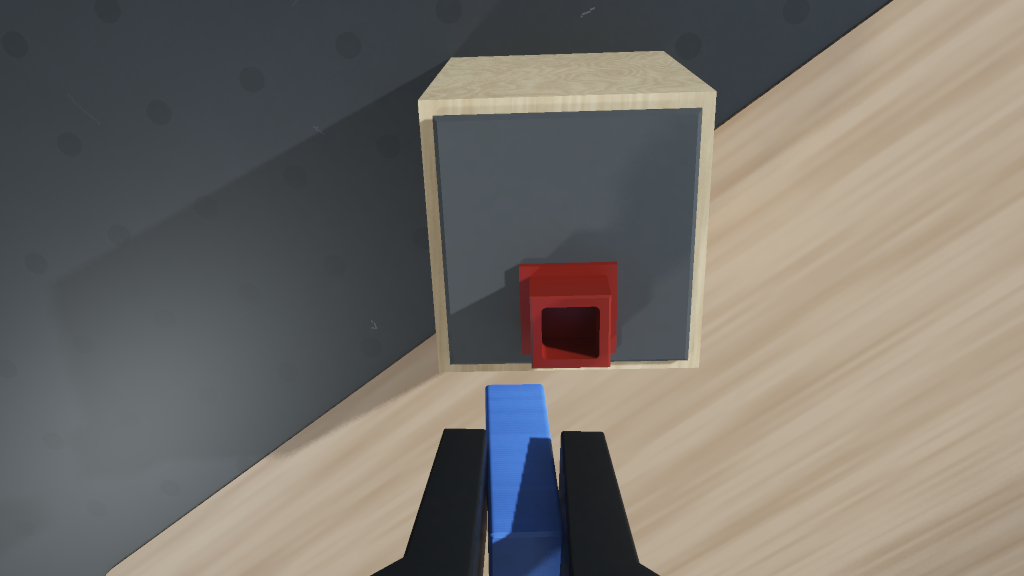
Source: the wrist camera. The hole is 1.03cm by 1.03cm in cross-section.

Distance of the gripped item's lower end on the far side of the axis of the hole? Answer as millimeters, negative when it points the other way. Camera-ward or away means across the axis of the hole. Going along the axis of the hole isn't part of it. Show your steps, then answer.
Tip at (514, 407), hole at (570, 333)
Gap along the axis ≈ 8.5 mm
Pushed straight in, it lands at (515, 382)
Its miss has a component of 48.1 px away from the camera
Scale that way ≈ 4.91 px/mm
Offset = 48.1 / 4.91 = 9.8 mm
Final answer: 9.8
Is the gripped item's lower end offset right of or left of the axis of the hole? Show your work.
Tip at (514, 407), hole at (570, 333)
Gap along the axis ≈ 8.5 mm
Pushed straight in, it lands at (515, 382)
Its miss has a component of 56.7 px left
Scale that way ≈ 5.53 px/mm
Offset = 56.7 / 5.53 = 10.3 mm
Final answer: Left
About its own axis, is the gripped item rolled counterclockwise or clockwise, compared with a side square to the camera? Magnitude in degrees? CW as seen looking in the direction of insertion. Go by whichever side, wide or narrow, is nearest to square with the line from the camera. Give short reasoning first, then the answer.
Across its tip, its midline runs from (487, 407) to (540, 406)
Square to the camera, that would run from (487, 409) to (540, 404)
So it's rolled about 4° clockwise
Final answer: 4° clockwise
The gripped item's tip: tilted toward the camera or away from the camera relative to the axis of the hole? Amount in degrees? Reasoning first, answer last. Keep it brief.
If it were straight, the gripped item would be seen about 31° from end-on
It's seen about 36° from end-on
Its back end leans 36 - 31 = 5° away from the camera, so its tip points toward the camera
Final answer: 5° toward
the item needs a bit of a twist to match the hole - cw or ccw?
ccw
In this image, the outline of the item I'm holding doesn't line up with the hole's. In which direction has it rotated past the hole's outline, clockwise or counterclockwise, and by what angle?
Clockwise, 2°.
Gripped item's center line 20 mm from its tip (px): (520, 484)
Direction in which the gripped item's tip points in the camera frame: [-0.04, -0.46, 0.89]
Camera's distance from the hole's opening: 14.3 cm
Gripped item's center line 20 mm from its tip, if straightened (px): (511, 476)
